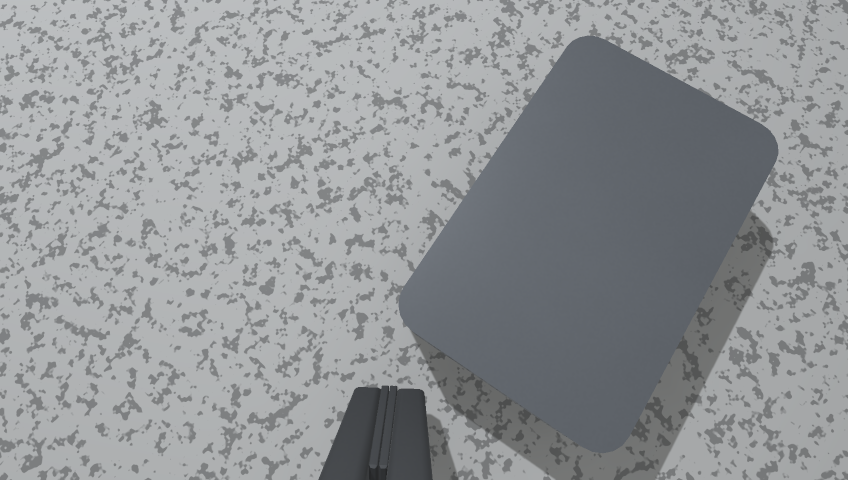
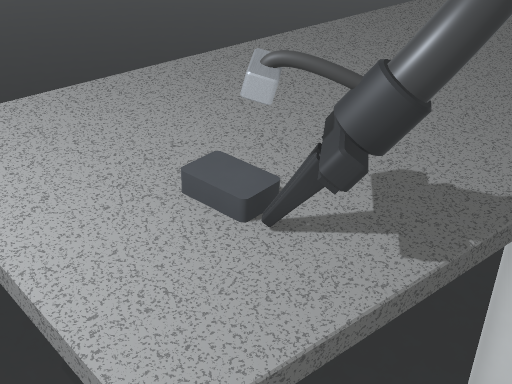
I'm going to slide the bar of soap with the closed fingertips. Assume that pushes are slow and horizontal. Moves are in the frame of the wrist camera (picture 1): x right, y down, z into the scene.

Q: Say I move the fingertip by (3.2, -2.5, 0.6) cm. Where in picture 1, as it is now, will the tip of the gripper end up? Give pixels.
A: (511, 299)

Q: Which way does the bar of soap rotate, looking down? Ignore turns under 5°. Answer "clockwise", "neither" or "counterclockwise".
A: neither
